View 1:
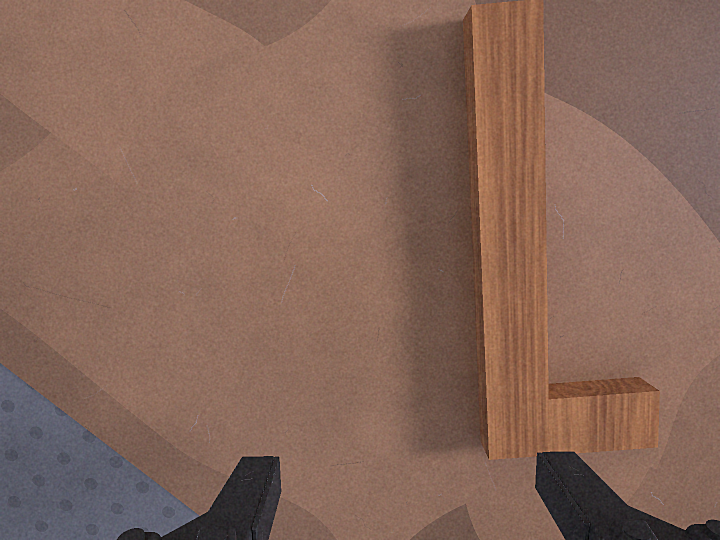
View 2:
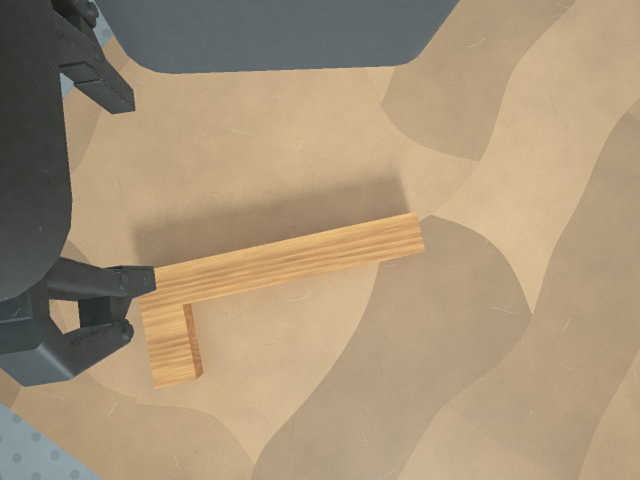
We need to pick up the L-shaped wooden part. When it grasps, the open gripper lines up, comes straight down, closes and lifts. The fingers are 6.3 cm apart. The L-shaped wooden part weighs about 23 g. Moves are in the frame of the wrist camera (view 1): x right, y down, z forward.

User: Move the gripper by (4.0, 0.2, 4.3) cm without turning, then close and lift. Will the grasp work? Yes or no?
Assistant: No

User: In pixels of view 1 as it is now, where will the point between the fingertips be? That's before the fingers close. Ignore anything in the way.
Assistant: (511, 422)

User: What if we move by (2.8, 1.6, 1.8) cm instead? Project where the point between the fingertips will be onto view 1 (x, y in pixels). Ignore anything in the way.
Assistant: (500, 498)

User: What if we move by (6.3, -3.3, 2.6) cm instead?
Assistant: (605, 324)
